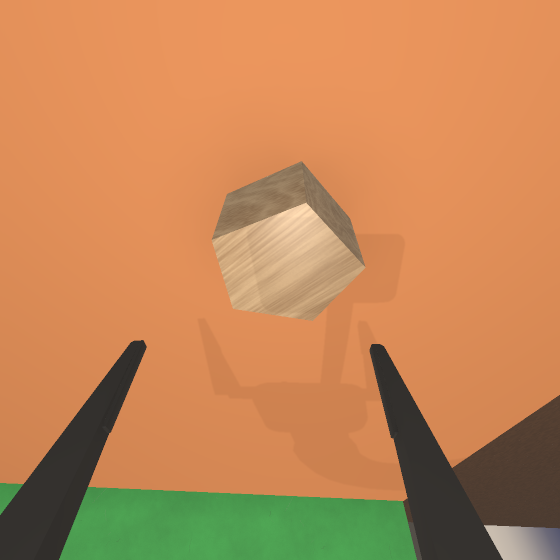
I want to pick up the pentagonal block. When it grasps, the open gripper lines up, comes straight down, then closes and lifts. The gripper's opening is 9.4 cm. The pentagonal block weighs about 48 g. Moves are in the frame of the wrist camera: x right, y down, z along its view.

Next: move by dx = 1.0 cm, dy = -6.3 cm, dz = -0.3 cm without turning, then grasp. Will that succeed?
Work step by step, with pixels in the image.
Open fingertips: [166, 191] and [397, 194]
Their height above the table: 1.0 cm
Way in: clear.
The fingers overlap it by 2.6 cm from their tips.
They meet a corner or a slope.
That's too steep for friction to hold.
Answer: No

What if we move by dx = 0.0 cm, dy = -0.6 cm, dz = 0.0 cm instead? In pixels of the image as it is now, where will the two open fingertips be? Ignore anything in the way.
[145, 329] and [370, 333]

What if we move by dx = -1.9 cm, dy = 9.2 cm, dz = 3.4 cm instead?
[139, 501] and [315, 504]

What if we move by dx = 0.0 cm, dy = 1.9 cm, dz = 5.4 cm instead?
[186, 356] and [342, 359]
